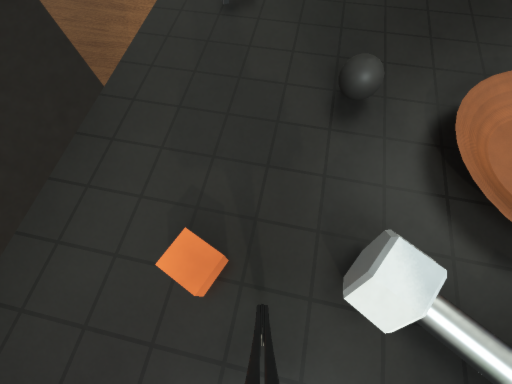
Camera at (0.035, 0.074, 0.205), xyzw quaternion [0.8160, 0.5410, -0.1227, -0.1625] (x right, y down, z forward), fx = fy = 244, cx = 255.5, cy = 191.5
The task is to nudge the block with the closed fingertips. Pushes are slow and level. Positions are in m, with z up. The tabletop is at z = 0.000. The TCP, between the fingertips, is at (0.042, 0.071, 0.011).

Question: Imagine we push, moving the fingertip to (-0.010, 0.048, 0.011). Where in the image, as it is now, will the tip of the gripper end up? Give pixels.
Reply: (209, 253)

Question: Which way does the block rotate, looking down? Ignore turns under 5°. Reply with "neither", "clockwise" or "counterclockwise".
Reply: counterclockwise
